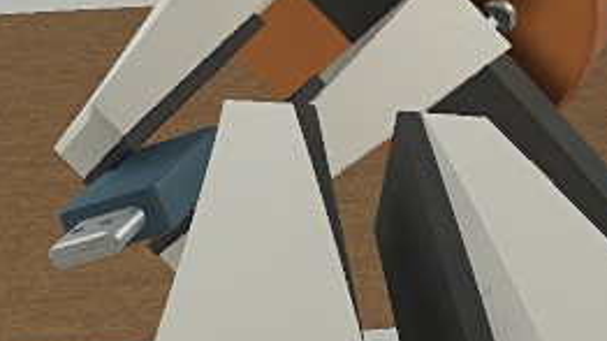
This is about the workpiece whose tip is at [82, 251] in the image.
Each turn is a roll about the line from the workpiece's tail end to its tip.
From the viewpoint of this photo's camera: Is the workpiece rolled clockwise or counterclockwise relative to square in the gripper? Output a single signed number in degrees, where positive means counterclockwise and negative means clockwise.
-24

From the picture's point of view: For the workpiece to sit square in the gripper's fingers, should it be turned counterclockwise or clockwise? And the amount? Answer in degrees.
counterclockwise, 24°

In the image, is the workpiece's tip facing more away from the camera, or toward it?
toward
